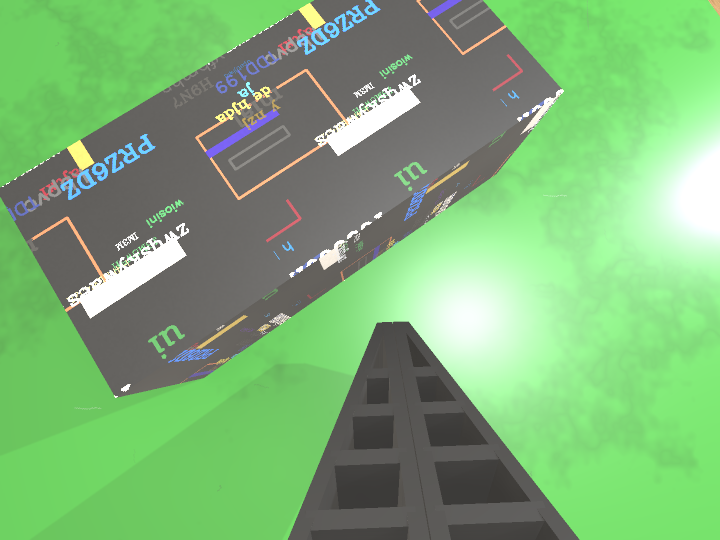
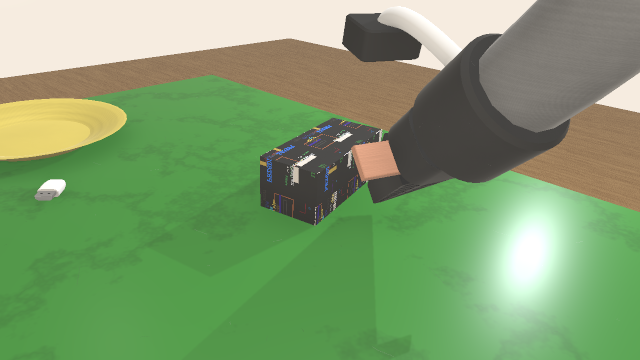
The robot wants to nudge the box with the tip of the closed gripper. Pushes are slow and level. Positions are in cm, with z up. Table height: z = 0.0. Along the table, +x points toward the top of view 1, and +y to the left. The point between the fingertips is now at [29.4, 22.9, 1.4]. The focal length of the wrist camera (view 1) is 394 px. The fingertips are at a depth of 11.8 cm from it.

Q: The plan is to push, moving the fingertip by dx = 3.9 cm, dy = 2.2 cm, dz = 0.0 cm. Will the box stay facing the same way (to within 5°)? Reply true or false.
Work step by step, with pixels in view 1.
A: The push goes from [392, 344] to [320, 220].
In view 1, it goes mostly up.
The center of mass is at [302, 180]. Projected to the push's height, it's at [306, 192].
The push's line passes through the center of mass.
Pushing up, through the center of mass, slides it with almost no turn.
Answer: true
